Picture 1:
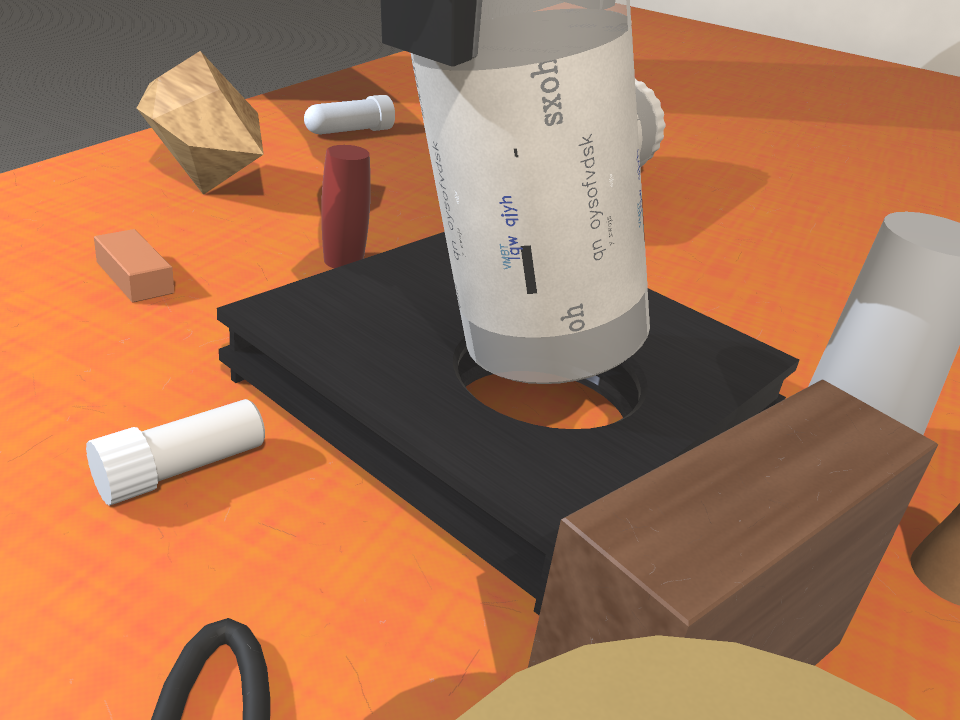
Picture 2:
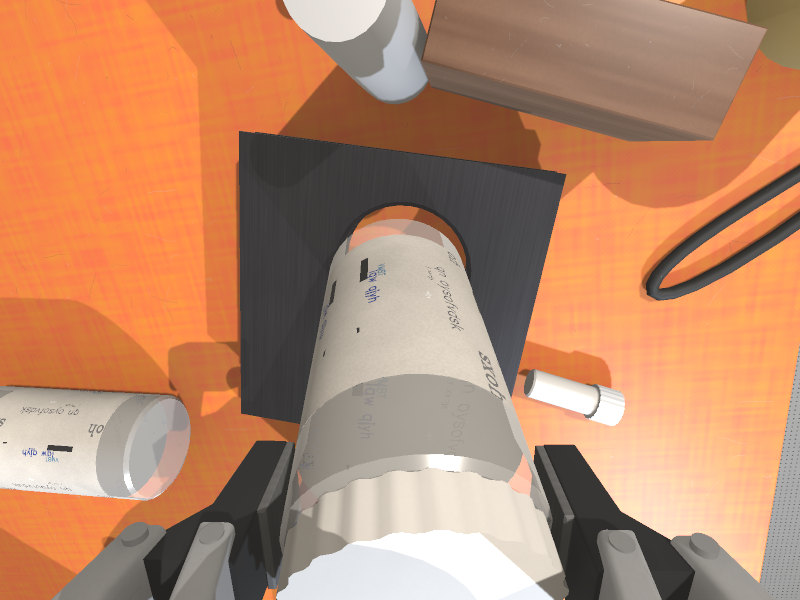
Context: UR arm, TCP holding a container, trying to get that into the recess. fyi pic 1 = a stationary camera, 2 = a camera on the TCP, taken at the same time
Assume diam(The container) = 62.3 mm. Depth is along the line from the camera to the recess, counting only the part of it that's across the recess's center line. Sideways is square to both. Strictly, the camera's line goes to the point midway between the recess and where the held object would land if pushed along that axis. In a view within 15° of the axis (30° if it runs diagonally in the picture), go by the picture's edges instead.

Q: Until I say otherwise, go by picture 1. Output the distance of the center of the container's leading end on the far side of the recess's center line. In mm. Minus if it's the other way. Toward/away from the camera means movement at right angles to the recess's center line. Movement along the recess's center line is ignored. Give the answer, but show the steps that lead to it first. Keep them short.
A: Picture 1: leading end at (557, 334), recess at (550, 369)
Picture 2: leading end at (396, 280), recess at (401, 271)
Let g be the gap along the axis, d the offset away from picture 1's camera, and s the offset to the right in picture 1
s ≈ 0.2 mm
In picture 1 it looks 12.0 mm out along the axis: 0.85 g + 0.53 d = 12.0
In picture 2 it looks -0.6 mm across the axis (right is positive): -0.68 d - 0.73 s = -0.6
Solving: g = 13.7 mm, d = 0.7 mm
Answer: 0.7
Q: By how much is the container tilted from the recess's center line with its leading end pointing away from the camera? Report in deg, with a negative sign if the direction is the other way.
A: 3
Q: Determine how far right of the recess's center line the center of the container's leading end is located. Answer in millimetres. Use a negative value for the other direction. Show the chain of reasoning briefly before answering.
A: Leading end at (557, 334), recess at (550, 369)
Gap along the axis ≈ 13.7 mm
Pushed straight in, it lands at (551, 368)
Its miss has a component of 0.7 px right
Scale that way ≈ 2.87 px/mm
Offset = 0.7 / 2.87 = 0.2 mm
Answer: 0.2
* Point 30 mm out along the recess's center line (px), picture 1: (564, 293)
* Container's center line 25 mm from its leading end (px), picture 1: (549, 269)
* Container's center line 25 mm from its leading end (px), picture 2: (399, 309)
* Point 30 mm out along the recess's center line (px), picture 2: (393, 291)
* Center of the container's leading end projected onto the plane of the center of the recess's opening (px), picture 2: (400, 271)
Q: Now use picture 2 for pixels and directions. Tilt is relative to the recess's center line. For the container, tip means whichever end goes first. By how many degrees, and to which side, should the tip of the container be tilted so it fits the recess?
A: 13° to the right
